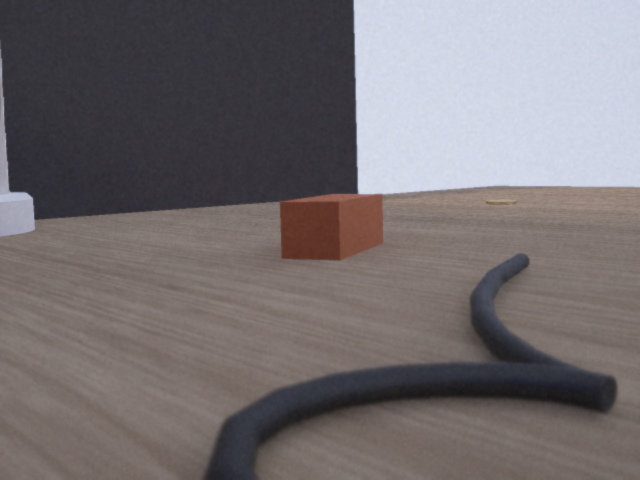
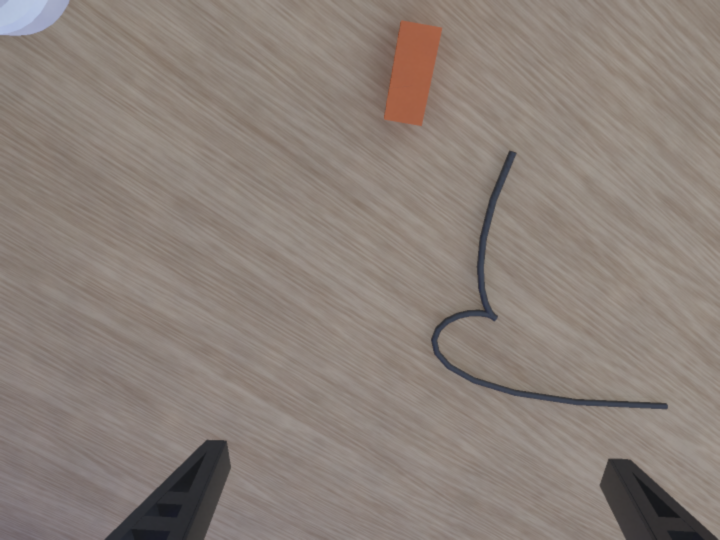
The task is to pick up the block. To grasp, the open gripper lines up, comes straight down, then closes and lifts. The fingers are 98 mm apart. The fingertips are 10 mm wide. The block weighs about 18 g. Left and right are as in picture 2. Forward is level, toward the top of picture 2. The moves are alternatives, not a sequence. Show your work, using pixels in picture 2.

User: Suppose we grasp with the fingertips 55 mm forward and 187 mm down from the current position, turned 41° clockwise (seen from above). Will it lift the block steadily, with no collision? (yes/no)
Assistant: Open fingertips: [336, 73] and [460, 189]
Their height above the table: 9 mm
Way in: clear.
The fingers overlap it by 10 mm from their tips.
They meet a corner or a slope.
That's too steep for friction to hold.
Answer: no

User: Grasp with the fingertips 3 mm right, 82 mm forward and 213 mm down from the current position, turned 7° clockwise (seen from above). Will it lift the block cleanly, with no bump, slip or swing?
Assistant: Open fingertips: [327, 68] and [486, 92]
Their height above the table: -18 mm
Way in: a finger hits the table at [494, 85].
Answer: No

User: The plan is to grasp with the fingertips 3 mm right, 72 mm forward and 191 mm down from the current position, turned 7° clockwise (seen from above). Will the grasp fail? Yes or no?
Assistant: Open fingertips: [321, 88] and [491, 113]
Their height above the table: 5 mm
Way in: clear.
The fingers overlap it by 14 mm from their tips.
Width at the pads: 20 mm
Once gripped, the pads press on it head-on.
Weight: about 18 g
Center of mass: [411, 74], 14 mm horizontally from the middle of where it's gripped
The pads can hold that.
Answer: No
